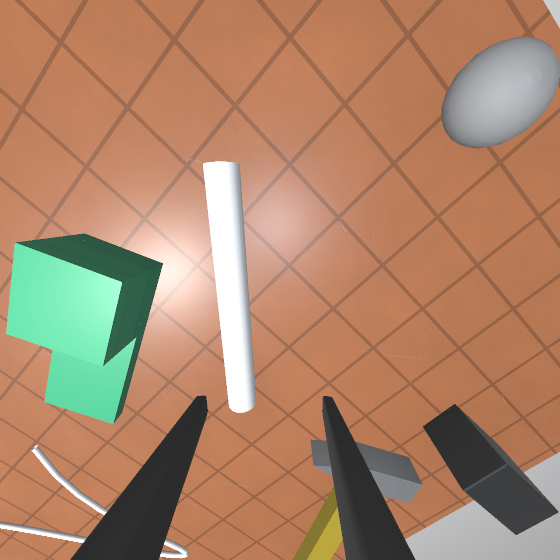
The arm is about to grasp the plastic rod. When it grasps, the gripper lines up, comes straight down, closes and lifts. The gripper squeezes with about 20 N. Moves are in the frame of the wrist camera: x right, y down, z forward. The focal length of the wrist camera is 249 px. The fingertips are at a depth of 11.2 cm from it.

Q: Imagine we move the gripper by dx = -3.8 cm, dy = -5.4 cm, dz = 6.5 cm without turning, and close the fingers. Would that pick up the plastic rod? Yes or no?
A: Yes
